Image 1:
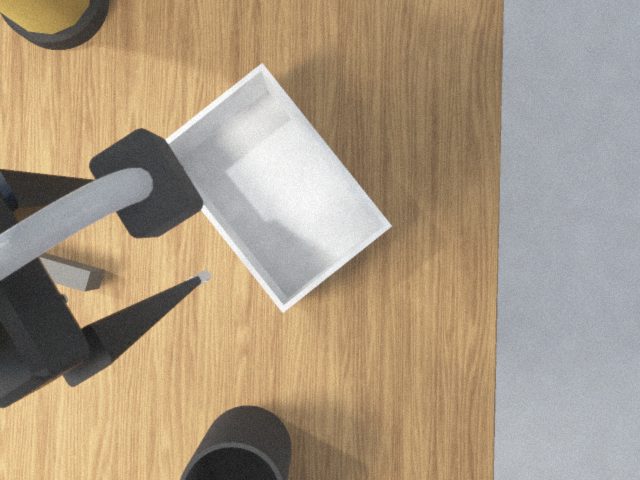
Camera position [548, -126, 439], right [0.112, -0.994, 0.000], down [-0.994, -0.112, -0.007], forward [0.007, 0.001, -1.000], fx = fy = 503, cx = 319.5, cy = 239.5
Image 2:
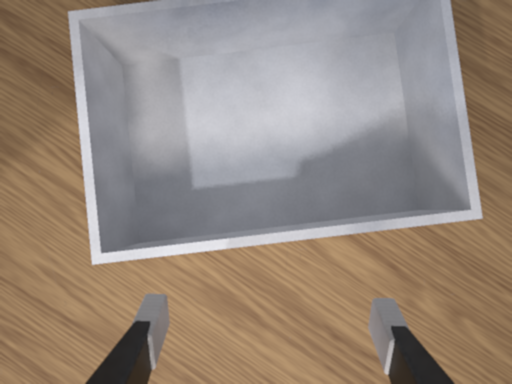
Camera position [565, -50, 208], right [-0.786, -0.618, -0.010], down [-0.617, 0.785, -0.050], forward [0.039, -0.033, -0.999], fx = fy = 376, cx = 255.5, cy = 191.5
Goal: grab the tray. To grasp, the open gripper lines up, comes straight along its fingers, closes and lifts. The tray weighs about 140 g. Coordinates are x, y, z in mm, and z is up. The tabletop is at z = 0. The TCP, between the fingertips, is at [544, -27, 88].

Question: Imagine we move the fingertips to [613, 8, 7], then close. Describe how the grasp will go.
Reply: A finger hits the tray on the way in.

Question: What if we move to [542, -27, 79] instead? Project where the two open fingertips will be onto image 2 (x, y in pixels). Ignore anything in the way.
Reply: [178, 305] and [365, 309]

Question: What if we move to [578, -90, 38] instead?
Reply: [223, 123] and [362, 125]

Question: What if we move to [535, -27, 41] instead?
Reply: [208, 295] and [353, 298]

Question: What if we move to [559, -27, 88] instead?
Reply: [130, 278] and [330, 282]

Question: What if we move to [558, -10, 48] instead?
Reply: [139, 296] and [289, 299]

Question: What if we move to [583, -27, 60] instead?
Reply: [108, 228] and [269, 231]

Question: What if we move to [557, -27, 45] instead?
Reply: [168, 263] and [315, 266]

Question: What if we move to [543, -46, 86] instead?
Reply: [207, 261] and [405, 265]
